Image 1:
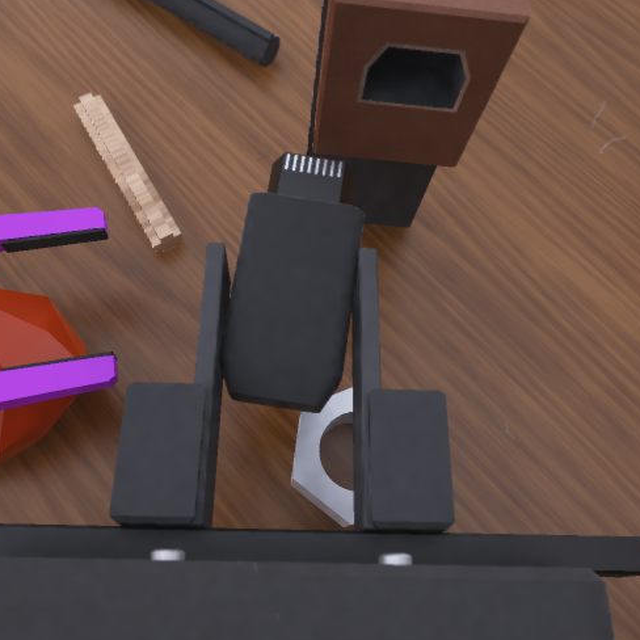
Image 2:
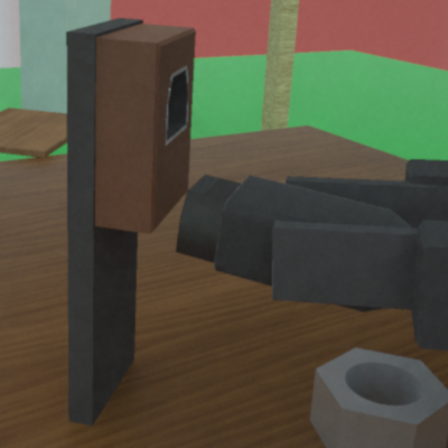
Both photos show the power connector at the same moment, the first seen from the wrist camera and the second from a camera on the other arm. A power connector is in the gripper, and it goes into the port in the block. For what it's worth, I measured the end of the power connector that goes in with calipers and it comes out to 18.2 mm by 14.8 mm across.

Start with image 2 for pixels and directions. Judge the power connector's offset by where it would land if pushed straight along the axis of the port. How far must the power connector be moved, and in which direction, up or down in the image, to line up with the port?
26 mm up
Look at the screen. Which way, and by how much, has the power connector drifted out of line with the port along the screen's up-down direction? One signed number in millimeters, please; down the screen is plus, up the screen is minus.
+26 mm
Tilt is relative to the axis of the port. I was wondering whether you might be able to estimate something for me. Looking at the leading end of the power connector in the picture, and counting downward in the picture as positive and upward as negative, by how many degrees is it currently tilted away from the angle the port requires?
-6.7°
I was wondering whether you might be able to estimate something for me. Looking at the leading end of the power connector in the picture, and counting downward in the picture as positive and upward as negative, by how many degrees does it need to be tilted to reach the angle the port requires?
+6.7°
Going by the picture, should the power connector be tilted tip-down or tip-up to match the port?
tip-down
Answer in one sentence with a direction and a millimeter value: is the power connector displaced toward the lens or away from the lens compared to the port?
It is displaced 10 mm toward the lens.
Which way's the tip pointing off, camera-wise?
Away from the camera.
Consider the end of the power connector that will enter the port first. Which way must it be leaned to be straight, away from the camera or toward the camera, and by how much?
Toward the camera, 2.4°
